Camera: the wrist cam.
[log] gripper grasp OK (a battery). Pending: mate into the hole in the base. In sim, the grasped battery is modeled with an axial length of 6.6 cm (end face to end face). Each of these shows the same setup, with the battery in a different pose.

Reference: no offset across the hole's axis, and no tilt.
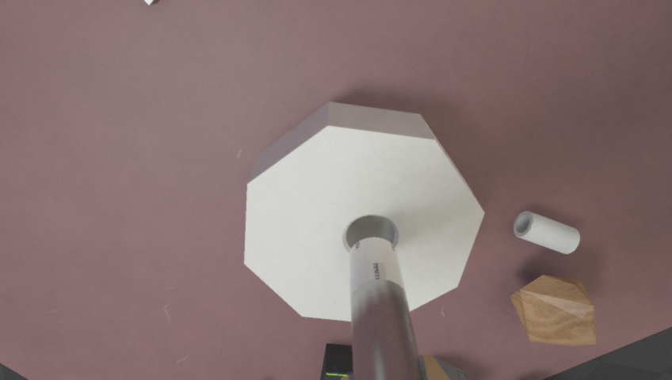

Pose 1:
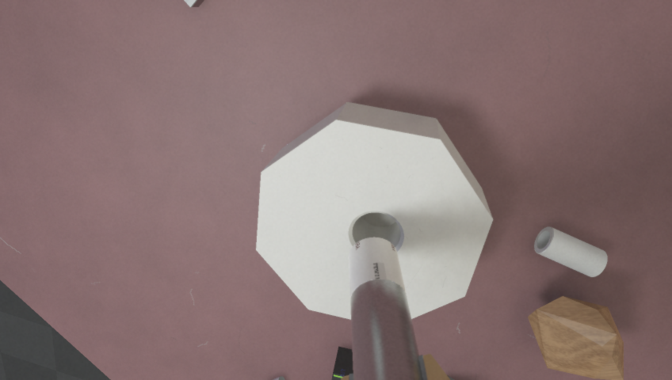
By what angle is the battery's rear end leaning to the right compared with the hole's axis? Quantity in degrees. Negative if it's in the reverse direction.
10
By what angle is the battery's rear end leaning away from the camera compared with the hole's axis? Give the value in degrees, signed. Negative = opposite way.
3

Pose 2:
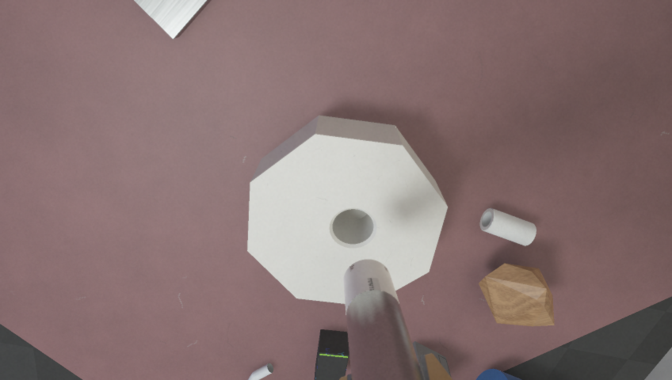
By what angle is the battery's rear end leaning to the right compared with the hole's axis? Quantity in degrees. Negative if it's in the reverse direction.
3
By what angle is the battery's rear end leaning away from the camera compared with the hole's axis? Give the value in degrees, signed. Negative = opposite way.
-10

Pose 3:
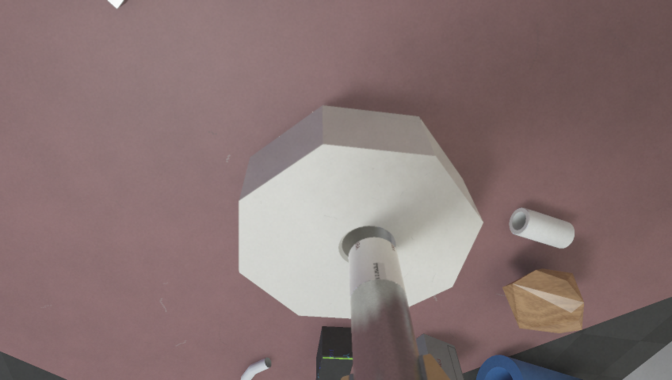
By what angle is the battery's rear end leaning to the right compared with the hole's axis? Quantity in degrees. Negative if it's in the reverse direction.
-1
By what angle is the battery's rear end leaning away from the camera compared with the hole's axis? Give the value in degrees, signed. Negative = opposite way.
-9
